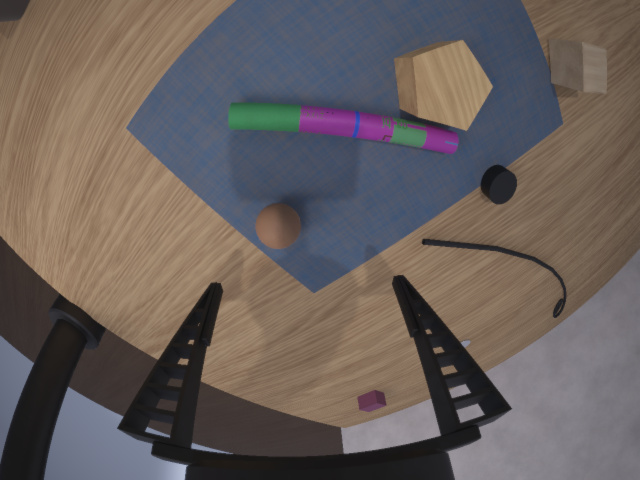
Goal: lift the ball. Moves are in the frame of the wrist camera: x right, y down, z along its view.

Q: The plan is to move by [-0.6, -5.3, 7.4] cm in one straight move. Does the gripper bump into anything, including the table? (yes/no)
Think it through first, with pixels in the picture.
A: Path of the gripper's tip: [307, 284] to [304, 200]
Height above the table: 7.0 cm to -2.1 cm
After 7.0 cm, a finger hits the table at [242, 213].
Answer: yes

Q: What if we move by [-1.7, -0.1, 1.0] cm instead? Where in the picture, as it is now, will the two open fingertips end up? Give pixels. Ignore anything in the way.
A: [201, 280] and [357, 276]

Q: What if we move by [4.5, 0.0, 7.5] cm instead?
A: [313, 271] and [420, 265]

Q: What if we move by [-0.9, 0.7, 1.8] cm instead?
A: [218, 292] and [369, 287]

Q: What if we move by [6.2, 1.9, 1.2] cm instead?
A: [340, 317] and [476, 302]
